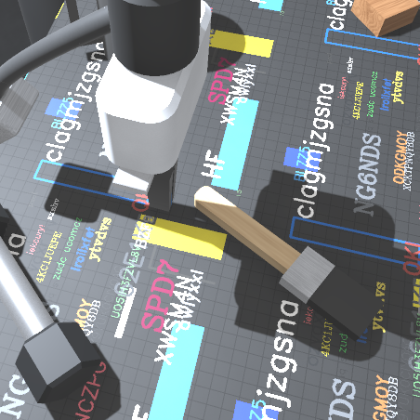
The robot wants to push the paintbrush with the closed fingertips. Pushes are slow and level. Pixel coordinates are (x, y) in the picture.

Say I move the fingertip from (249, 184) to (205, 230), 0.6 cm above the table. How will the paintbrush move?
It slides, and turns counterclockwise by about 20° (seen from above).
